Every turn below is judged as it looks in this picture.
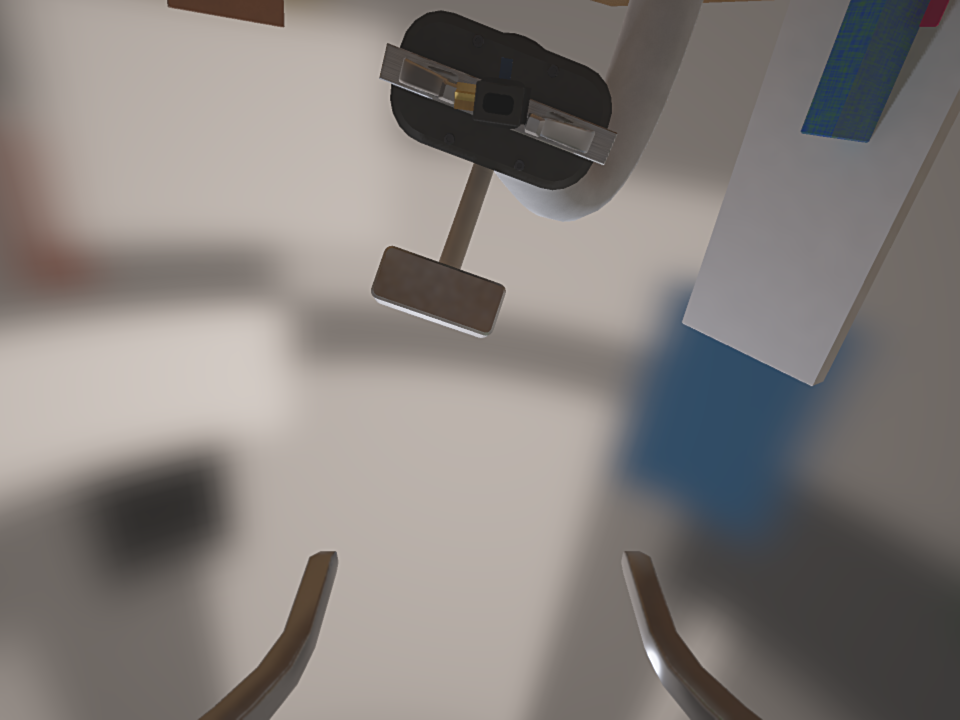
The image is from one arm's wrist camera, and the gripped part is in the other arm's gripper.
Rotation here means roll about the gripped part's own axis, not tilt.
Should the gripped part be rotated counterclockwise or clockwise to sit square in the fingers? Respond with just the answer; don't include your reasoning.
Clockwise

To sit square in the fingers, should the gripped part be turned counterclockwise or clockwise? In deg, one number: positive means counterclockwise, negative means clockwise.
-11.7
